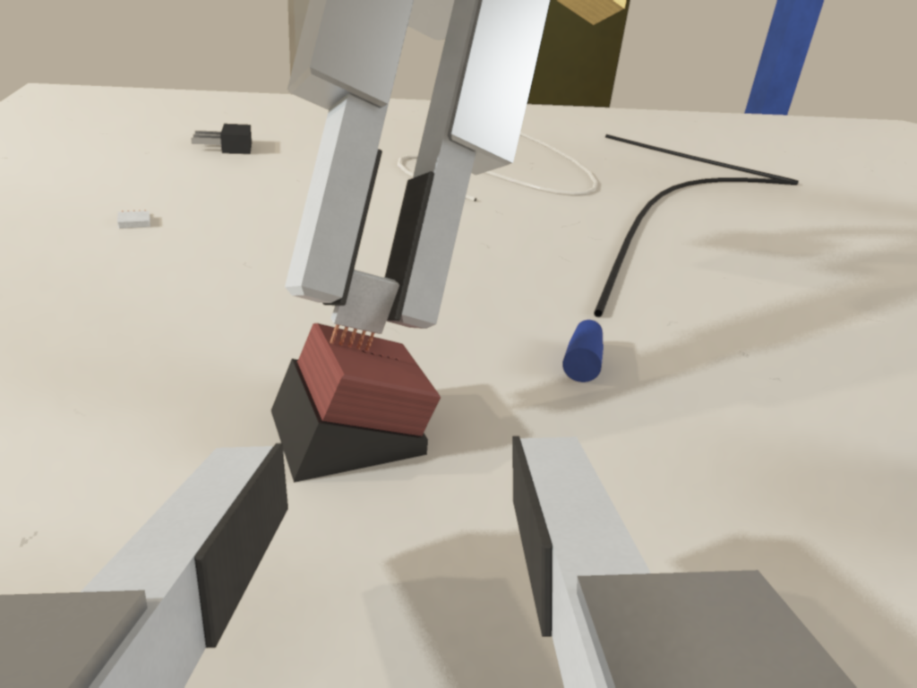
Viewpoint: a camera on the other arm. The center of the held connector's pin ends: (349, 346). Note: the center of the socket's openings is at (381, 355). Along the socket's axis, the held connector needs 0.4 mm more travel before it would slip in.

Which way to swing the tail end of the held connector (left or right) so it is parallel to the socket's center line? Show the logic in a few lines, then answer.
Tip at (349, 346)
20 mm back along its center line: (373, 277)
If it were straight, that would be at (378, 280)
The difference has a component of 5.7 px left
At about 3.9 px/mm, that's 5.7 / 3.9 = 1.5 mm
Its tail end leans asin(1.5 / 20) = 4° that way, so its tip points right
Answer: Right

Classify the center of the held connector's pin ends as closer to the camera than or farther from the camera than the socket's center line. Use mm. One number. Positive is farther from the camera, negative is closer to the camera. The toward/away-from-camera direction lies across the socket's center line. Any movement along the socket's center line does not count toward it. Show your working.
Tip at (349, 346), socket at (381, 355)
Gap along the axis ≈ 0.4 mm
Pushed straight in, it lands at (349, 347)
Its miss has a component of 5.8 px closer to the camera
Scale that way ≈ 1.35 px/mm
Offset = 5.8 / 1.35 = 4.3 mm
Answer: -4.3

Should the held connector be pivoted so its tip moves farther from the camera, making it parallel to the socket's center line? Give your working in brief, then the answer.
If it were straight, the held connector would be seen about 68° from end-on
It's seen about 72° from end-on
Its tail end leans 72 - 68 = 4° farther from the camera, so its tip points closer to the camera
Answer: Yes

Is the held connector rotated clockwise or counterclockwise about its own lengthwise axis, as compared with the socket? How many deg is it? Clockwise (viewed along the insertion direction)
3 degrees clockwise

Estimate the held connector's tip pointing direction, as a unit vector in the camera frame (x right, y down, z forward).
[-0.35, 0.90, 0.25]

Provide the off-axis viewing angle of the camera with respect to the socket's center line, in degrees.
69
